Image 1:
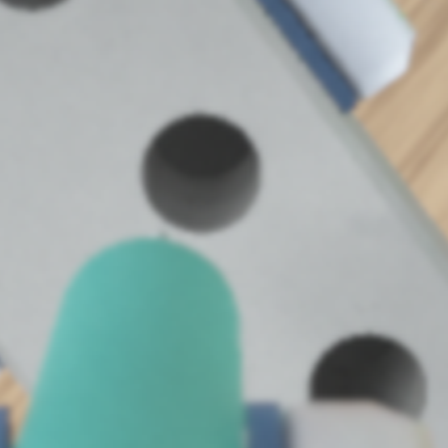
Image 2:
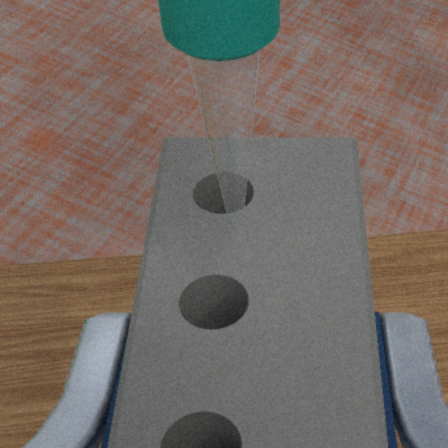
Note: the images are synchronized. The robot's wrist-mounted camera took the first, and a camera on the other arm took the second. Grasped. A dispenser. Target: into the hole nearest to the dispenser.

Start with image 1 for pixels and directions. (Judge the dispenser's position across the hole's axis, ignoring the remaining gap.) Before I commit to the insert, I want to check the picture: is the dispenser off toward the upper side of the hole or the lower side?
It's off toward the lower side in the picture.
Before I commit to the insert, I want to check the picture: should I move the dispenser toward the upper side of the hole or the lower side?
Move it toward the upper side in the picture.
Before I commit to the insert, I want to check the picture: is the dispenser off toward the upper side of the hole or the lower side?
It's off toward the lower side in the picture.
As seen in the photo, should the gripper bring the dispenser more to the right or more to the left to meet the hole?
It should bring it more to the right.
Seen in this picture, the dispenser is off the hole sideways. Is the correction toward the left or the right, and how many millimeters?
Toward the right, 3 mm
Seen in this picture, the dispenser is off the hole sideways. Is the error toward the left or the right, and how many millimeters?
Toward the left, 3 mm
